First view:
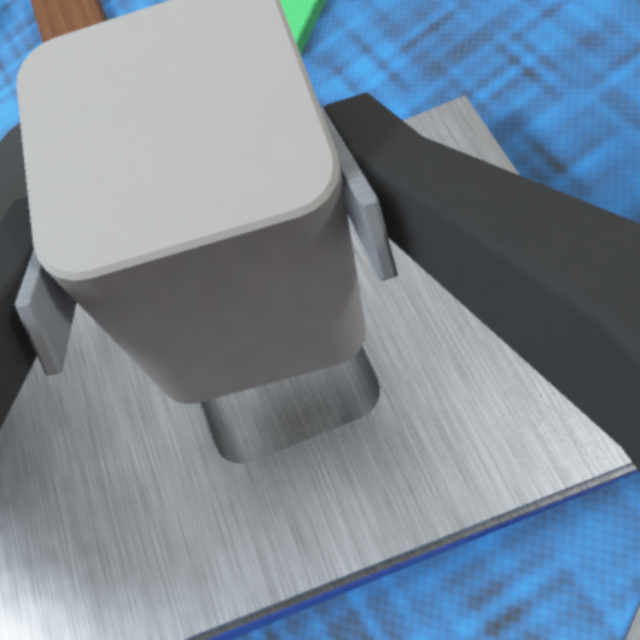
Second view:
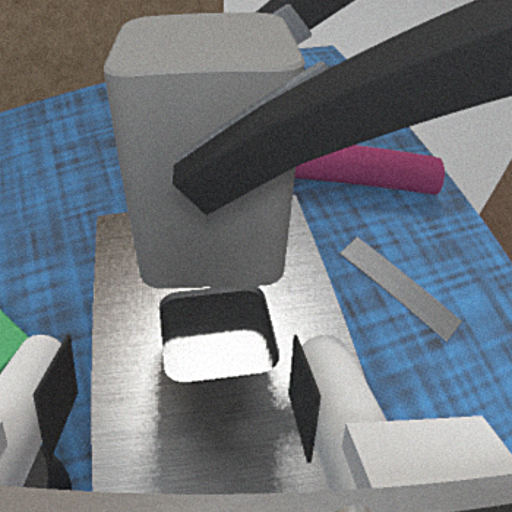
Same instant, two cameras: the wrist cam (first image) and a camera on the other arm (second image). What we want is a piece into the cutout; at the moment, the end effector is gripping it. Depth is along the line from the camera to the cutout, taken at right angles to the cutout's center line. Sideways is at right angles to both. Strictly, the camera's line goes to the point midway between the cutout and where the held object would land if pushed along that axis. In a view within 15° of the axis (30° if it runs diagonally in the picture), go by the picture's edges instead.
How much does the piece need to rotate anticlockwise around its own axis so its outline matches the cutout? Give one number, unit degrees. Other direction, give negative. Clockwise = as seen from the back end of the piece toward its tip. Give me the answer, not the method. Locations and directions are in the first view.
7

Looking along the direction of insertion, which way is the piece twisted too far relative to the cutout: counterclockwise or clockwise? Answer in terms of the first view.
clockwise

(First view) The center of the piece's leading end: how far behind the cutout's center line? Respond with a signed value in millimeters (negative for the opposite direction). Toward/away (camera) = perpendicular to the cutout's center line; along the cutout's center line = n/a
0.9

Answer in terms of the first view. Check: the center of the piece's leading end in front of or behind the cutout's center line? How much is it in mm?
behind, 0.9 mm

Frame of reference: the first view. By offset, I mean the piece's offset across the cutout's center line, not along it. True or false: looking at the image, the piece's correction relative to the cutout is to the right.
False

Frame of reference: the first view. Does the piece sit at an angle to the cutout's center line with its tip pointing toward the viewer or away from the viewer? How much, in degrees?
0°
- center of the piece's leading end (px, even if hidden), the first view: (242, 284)
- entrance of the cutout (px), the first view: (273, 356)
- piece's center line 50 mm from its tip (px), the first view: (183, 159)
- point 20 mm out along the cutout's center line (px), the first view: (259, 328)
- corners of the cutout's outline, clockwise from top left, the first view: (168, 312), (318, 251), (391, 405), (222, 473)
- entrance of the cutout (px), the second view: (217, 329)
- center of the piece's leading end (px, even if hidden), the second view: (211, 239)
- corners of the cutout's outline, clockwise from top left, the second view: (157, 293), (261, 282), (284, 368), (165, 383)
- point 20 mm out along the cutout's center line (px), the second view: (216, 292)
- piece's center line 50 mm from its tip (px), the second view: (205, 84)
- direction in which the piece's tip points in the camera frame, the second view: [0.04, 0.60, 0.80]
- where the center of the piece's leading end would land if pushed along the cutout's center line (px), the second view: (214, 327)
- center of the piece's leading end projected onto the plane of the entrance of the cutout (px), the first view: (274, 351)

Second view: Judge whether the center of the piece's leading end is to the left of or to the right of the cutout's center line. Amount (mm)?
left, 1.0 mm

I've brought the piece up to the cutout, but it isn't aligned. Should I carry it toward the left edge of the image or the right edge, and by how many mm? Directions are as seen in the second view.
The right edge, 1.0 mm
